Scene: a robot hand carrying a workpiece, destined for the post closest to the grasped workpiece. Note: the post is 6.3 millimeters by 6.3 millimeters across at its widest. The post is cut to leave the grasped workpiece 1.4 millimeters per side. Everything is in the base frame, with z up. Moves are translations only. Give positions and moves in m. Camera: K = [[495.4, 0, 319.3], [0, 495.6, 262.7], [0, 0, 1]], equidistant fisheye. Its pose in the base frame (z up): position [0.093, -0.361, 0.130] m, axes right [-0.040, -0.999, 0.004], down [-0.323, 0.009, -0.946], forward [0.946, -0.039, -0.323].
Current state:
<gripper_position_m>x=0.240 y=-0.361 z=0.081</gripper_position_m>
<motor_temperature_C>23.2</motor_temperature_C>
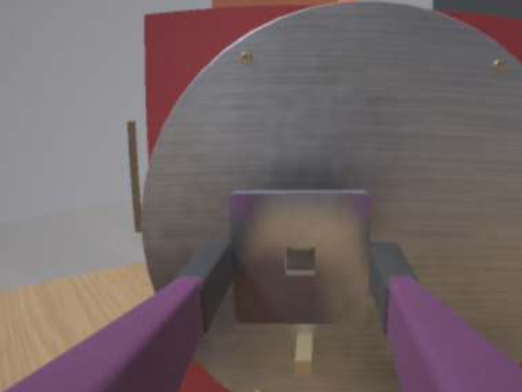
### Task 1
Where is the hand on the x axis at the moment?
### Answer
0.240 m
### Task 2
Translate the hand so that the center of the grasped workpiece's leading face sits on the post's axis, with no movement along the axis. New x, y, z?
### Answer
x=0.240 y=-0.361 z=0.082
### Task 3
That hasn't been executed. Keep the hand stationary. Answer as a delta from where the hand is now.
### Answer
x=0.000 y=0.000 z=0.000
